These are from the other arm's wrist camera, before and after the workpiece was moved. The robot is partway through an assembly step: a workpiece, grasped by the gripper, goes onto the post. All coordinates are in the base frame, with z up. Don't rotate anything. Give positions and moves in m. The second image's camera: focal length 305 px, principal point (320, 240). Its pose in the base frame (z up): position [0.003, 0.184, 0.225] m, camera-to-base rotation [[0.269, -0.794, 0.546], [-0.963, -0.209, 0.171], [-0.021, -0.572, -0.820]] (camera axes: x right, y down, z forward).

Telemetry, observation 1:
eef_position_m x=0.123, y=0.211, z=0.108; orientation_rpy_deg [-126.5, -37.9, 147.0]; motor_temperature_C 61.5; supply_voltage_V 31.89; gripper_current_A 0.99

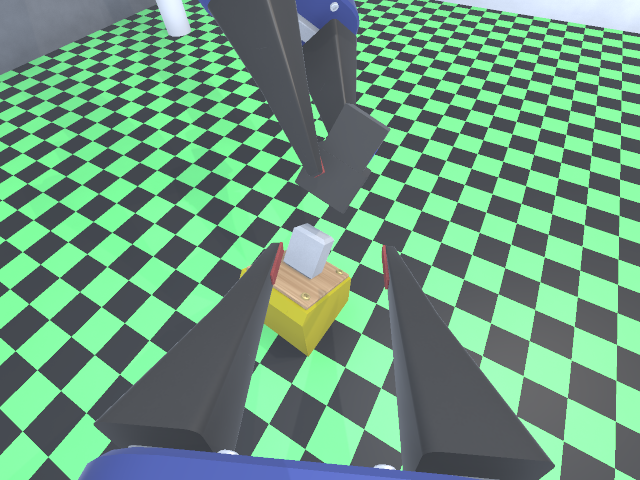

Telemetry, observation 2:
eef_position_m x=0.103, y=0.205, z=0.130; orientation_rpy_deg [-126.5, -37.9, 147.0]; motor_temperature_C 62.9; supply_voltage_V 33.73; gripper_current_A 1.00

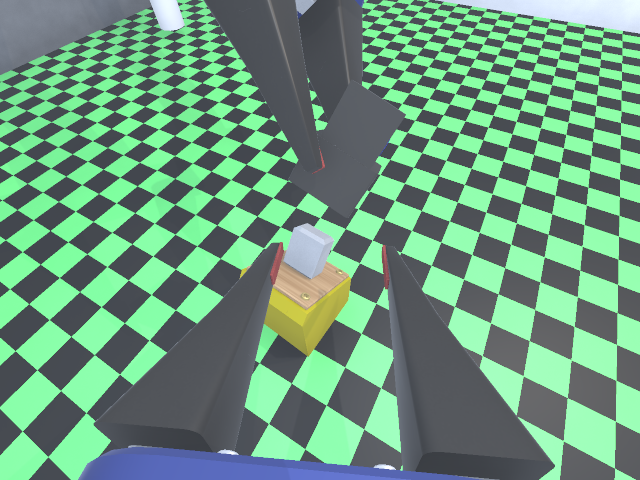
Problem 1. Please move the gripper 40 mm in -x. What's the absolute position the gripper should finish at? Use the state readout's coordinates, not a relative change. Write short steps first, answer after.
Now at x=0.103, y=0.205, z=0.130
Move by x=-0.040, y=0.000, z=0.000
x: 0.103 - 0.040 = 0.063
y: 0.205 + 0.000 = 0.205
z: 0.130 + 0.000 = 0.130
=> x=0.063, y=0.205, z=0.130
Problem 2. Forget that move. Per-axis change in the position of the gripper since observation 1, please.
x=-0.020, y=-0.006, z=0.022
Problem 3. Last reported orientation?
[-126.5, -37.9, 147.0]
